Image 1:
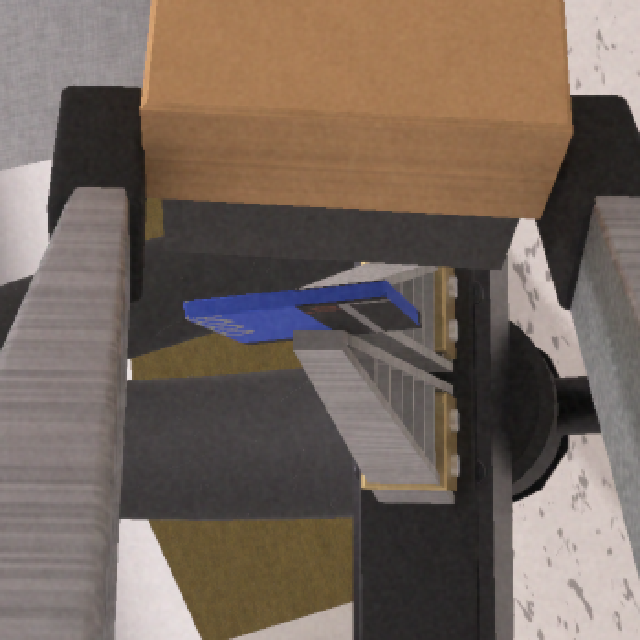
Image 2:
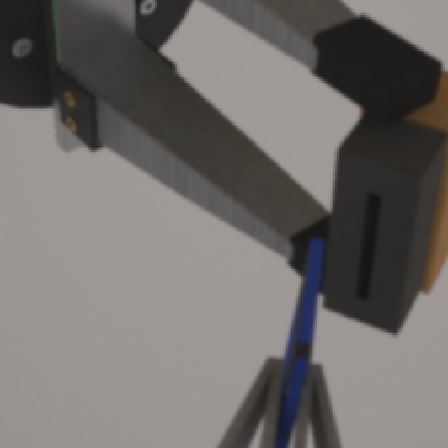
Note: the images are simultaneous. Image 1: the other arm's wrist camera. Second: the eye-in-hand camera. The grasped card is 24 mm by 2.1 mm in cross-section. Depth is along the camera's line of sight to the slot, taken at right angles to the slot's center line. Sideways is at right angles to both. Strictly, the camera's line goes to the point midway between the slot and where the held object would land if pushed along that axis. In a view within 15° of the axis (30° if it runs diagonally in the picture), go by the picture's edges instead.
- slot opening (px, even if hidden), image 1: [333, 203]
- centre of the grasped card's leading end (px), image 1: [283, 299]
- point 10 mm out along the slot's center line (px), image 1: [327, 246]
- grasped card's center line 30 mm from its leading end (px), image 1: [330, 327]
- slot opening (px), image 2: [367, 249]
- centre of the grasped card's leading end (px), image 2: [303, 300]
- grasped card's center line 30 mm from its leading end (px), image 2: [286, 421]
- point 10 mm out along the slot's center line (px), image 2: [344, 286]
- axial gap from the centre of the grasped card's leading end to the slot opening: 12 mm
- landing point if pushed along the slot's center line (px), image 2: [331, 257]
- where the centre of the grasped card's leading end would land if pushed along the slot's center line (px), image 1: [288, 251]
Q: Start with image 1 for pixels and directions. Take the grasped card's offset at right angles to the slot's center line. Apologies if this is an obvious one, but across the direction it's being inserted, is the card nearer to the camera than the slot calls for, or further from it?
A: nearer
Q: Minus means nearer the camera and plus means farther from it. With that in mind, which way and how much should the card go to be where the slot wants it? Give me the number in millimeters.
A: +7 mm
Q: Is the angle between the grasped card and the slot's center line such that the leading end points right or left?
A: left
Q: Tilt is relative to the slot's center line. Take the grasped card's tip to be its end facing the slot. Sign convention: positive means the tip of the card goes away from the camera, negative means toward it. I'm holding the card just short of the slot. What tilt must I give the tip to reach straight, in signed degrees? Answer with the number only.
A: 21
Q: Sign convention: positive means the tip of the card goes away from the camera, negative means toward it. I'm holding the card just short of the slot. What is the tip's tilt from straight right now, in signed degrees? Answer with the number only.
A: -21
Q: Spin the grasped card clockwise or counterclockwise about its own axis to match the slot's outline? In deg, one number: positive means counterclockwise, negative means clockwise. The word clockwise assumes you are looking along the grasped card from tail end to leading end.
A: 5
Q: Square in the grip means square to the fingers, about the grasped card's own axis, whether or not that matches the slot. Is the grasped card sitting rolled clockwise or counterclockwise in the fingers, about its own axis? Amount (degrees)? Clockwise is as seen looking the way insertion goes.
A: clockwise, 5°
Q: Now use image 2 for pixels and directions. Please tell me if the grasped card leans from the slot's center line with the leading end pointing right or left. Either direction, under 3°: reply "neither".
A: left
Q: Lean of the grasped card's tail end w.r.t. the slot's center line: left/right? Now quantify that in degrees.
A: right, 14°
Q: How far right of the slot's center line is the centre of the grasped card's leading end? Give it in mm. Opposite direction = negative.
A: -4
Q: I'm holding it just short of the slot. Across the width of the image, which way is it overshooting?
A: To the left.
